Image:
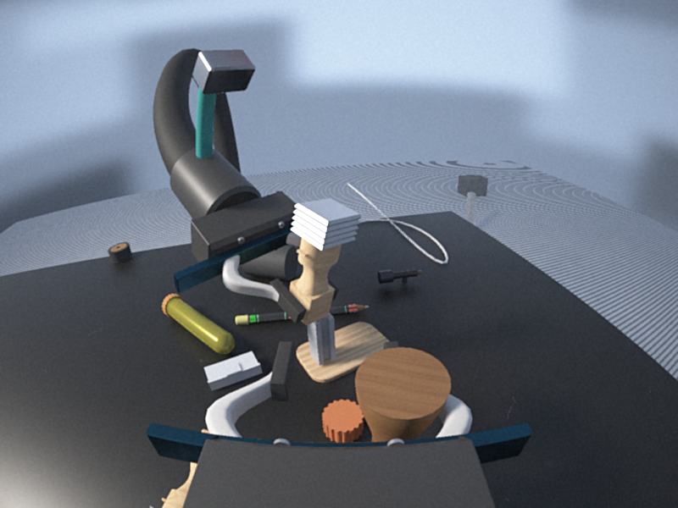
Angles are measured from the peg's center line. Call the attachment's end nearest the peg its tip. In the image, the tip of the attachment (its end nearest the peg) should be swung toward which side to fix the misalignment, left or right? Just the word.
right
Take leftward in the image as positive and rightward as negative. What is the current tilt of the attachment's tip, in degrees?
13°
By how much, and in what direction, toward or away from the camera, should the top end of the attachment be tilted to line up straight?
4° away from the camera
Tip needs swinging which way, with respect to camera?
Toward the camera.
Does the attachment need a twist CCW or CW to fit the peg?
It needs a 16° twist CW.
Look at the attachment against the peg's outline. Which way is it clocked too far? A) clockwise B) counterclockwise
B
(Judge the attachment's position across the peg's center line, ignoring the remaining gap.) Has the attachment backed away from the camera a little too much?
No
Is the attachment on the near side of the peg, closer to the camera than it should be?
Yes
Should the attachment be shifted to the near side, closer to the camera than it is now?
No
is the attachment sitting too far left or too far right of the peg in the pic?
too far left
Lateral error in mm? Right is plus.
-7.7 mm
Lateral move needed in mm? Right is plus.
7.7 mm
